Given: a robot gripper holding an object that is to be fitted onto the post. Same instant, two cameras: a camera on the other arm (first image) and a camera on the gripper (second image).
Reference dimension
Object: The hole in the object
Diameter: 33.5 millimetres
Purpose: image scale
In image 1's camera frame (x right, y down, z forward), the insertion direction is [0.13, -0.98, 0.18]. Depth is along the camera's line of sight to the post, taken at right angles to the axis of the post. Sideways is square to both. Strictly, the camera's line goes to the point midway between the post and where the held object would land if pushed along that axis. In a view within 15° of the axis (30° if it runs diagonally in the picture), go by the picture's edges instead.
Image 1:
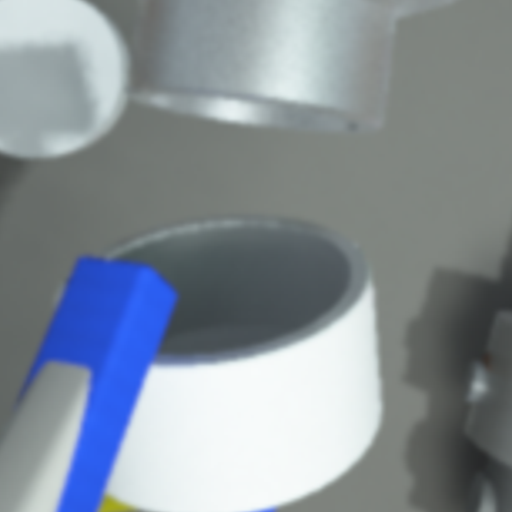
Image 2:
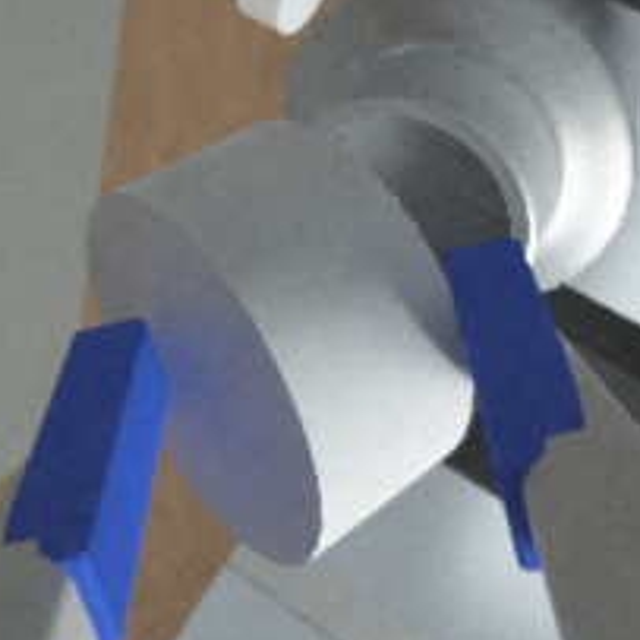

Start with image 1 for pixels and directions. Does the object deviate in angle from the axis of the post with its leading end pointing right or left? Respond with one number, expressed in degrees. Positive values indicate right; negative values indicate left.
-12.8
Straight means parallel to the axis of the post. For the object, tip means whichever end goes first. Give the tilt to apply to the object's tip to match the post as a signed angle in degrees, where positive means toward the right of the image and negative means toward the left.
+12.8°
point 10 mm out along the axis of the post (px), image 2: [374, 258]
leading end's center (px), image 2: [336, 291]
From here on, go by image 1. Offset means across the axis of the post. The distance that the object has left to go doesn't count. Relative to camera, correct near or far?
Near
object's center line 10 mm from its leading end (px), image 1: [221, 354]
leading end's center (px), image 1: [212, 280]
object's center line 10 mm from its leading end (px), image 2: [259, 337]
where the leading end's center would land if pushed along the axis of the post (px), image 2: [399, 197]
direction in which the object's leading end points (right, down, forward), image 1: [-0.09, -0.96, -0.25]
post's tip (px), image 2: [402, 215]
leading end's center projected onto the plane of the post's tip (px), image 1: [236, 112]
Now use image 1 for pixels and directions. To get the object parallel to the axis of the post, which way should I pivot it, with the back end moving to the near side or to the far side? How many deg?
24.9 degrees to the near side
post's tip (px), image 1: [253, 114]
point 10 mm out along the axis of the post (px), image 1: [242, 195]
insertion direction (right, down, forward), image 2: [0.40, -0.40, 0.83]
